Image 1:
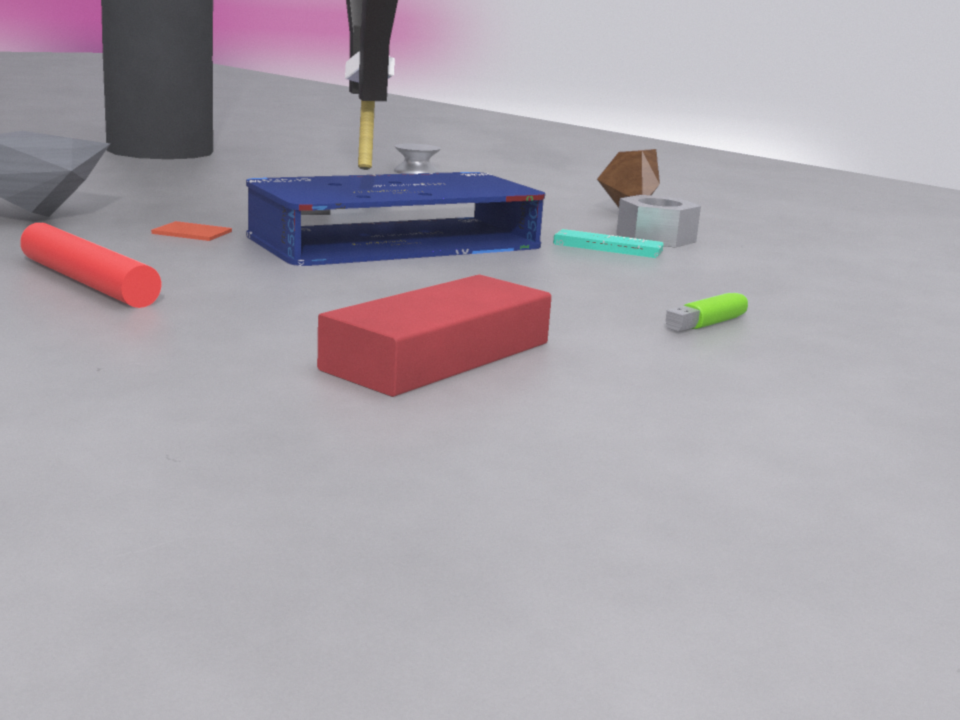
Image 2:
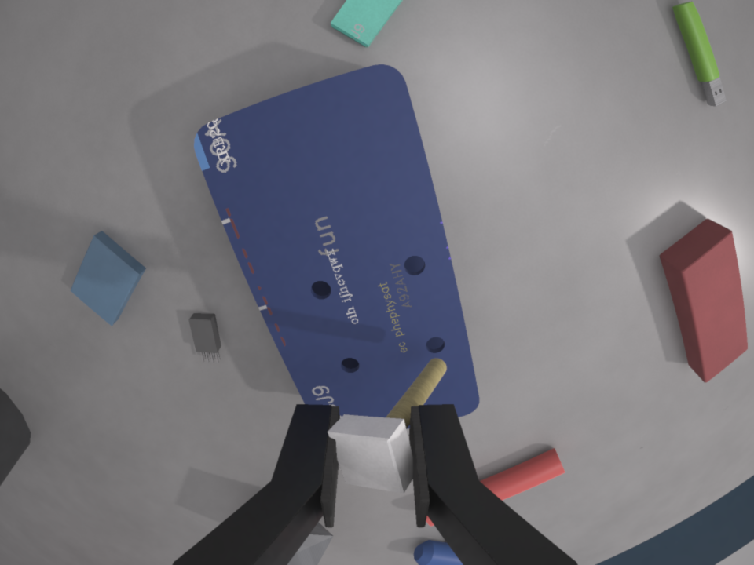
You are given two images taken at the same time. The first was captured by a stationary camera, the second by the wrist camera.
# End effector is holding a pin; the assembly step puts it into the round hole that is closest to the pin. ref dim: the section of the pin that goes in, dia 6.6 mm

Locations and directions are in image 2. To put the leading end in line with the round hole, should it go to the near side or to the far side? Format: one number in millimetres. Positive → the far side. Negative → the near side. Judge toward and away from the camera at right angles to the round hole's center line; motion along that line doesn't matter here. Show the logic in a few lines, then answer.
Image 2: leading end at (438, 365), round hole at (435, 345)
Image 1: leading end at (364, 168), round hole at (363, 196)
Let g be the gap along the axis, d the offset away from image 2's camera, and s the offset to the right in image 2
s ≈ -0.5 mm
In image 2 it looks 7.1 mm out along the axis: 0.57 g + 0.82 d = 7.1
In image 1 it looks 13.3 mm out along the axis: 0.98 g - 0.07 d - 0.17 s = 13.3
Solving: g = 13.4 mm, d = -0.7 mm
Answer: 0.7
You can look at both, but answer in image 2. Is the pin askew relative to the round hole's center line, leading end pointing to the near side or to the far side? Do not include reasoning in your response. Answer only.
Far side
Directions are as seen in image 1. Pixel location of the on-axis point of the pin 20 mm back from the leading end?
(366, 127)
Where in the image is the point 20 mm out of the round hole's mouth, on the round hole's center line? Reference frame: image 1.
(364, 154)
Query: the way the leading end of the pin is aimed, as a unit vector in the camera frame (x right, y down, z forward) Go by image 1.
[-0.03, 0.99, -0.15]
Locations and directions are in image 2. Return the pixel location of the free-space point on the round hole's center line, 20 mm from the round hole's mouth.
(442, 378)
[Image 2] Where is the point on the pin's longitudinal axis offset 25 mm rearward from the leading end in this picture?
(410, 403)
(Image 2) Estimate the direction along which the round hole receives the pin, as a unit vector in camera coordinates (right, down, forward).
[0.00, -0.43, 0.90]
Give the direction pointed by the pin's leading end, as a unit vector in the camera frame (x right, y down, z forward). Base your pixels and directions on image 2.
[0.45, -0.30, 0.84]
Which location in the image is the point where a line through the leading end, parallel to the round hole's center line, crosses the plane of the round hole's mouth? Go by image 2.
(433, 344)
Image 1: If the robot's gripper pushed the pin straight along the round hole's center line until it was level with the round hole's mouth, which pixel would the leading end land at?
(363, 196)
